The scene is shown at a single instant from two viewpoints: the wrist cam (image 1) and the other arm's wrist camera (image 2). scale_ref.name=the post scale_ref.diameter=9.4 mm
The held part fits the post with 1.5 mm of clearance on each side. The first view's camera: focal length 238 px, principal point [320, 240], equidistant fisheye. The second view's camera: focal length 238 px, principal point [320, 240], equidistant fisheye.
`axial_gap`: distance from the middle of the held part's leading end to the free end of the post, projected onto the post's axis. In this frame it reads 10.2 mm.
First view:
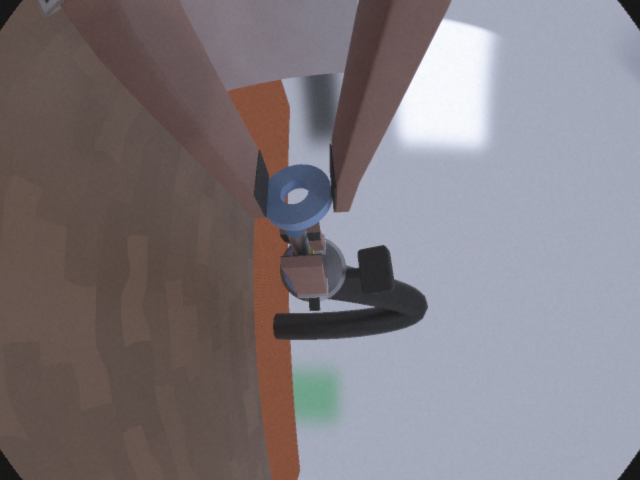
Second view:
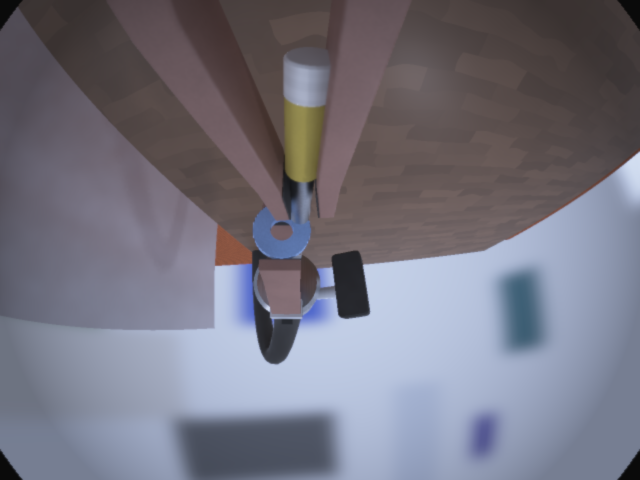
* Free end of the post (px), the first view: [295, 228]
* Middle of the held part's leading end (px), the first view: [297, 199]
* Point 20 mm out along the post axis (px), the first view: [289, 207]
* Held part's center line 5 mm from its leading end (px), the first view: [294, 193]
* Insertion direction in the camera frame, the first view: [0.03, 0.36, 0.93]
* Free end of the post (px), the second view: [300, 215]
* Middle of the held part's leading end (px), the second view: [281, 229]
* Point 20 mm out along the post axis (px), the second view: [299, 232]
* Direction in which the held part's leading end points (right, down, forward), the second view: [0.17, -0.24, -0.96]
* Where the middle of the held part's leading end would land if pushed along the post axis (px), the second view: [280, 220]
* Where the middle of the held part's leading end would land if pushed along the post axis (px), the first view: [300, 210]

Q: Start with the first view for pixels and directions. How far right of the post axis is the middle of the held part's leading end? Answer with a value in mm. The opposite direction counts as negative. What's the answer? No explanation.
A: +4.4

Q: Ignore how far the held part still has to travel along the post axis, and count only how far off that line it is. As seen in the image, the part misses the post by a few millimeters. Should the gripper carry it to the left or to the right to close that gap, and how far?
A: To the left, 4.4 mm

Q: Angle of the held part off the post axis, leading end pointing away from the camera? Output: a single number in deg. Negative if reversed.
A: -5.3

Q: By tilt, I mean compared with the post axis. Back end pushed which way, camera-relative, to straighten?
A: Toward the camera.

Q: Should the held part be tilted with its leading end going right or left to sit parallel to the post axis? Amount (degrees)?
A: 7.6 deg left

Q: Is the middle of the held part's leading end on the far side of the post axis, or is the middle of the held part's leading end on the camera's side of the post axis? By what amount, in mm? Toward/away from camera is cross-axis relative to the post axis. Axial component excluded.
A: 8.6 mm to the far side

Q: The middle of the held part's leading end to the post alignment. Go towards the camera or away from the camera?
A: Towards

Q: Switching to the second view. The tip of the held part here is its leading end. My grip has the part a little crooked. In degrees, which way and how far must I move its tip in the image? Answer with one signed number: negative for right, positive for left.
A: 3.2°

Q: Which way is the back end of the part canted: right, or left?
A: It's canted left.
